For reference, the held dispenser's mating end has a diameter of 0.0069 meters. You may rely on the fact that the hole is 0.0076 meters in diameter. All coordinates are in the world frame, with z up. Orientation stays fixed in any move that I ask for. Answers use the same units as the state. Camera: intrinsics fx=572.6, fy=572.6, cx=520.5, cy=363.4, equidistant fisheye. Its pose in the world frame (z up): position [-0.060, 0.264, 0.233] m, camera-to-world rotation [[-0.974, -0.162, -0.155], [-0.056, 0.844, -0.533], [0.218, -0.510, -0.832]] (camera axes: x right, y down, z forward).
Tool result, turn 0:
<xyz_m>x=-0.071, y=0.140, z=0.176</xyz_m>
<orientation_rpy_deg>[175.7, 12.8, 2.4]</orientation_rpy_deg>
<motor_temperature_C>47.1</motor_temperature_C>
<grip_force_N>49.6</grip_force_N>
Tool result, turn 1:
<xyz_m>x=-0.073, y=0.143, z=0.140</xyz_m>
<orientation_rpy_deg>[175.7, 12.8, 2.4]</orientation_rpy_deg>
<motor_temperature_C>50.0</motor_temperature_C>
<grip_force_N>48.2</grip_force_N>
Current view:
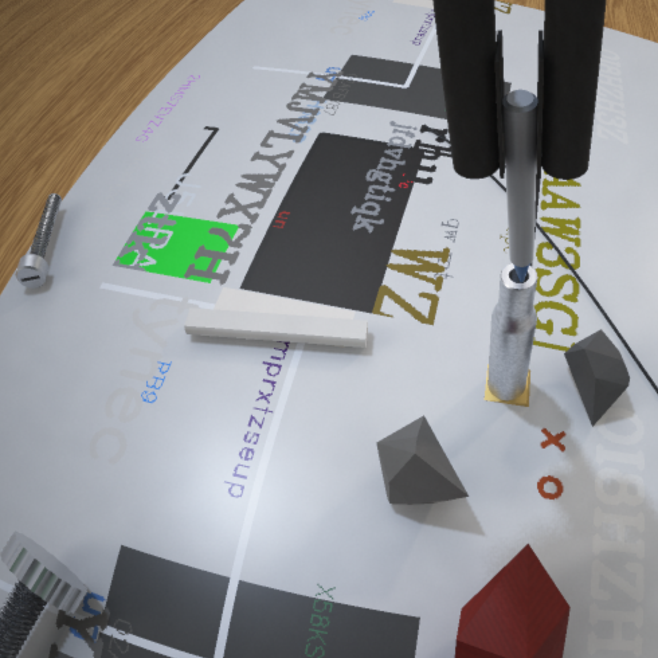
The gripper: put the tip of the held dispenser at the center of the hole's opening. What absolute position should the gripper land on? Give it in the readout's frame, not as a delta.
x=-0.072, y=0.140, z=0.140

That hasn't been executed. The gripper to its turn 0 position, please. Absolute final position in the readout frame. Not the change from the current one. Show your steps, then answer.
Now at x=-0.073, y=0.143, z=0.140
Move by x=0.002, y=-0.003, z=0.036
x: -0.073 + 0.002 = -0.071
y: 0.143 - 0.003 = 0.140
z: 0.140 + 0.036 = 0.176
Answer: x=-0.071, y=0.140, z=0.176
